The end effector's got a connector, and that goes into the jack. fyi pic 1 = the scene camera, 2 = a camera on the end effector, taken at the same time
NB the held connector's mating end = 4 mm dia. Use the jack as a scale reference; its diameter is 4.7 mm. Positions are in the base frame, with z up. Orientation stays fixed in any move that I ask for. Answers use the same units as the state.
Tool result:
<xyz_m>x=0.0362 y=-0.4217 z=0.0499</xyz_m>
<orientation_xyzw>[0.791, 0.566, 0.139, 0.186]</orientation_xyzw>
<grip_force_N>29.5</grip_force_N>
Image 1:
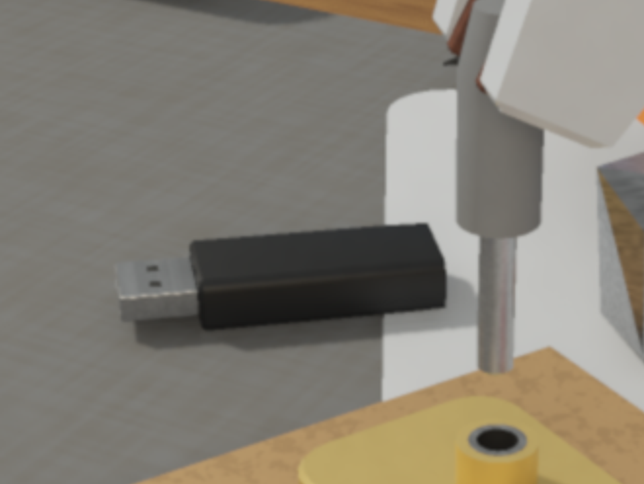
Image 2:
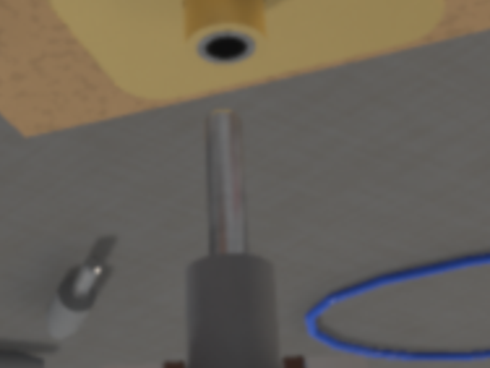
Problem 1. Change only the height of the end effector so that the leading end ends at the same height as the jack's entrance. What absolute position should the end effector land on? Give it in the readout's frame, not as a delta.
x=0.0362 y=-0.4217 z=0.0412
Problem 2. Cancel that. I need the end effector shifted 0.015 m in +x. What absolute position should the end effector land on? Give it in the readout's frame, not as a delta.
x=0.0512 y=-0.4217 z=0.0499
